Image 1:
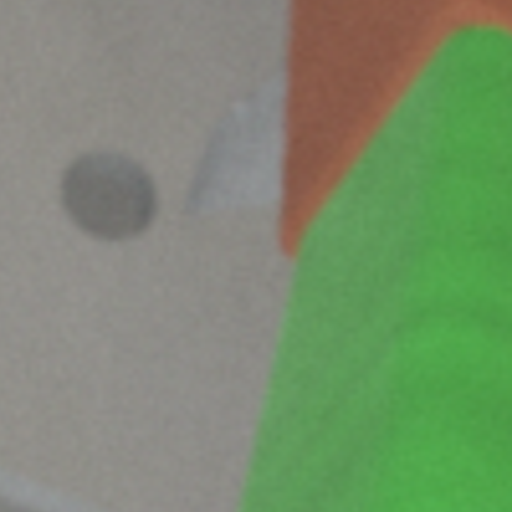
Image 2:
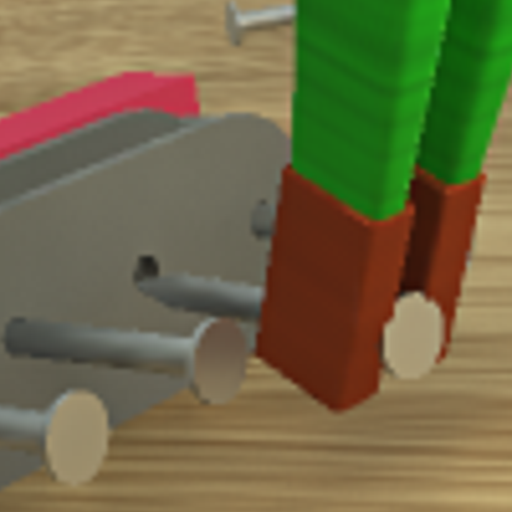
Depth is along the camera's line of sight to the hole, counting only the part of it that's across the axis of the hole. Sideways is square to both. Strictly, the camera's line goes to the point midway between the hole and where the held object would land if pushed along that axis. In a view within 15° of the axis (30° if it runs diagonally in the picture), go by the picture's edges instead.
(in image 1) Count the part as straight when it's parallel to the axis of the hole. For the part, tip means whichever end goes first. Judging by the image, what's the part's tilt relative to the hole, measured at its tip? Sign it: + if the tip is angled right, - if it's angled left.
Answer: -9°

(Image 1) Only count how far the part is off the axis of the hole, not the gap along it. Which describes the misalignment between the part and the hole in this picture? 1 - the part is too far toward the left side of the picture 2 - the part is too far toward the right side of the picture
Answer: 2

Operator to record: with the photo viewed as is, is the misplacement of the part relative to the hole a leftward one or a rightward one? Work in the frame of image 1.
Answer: Rightward
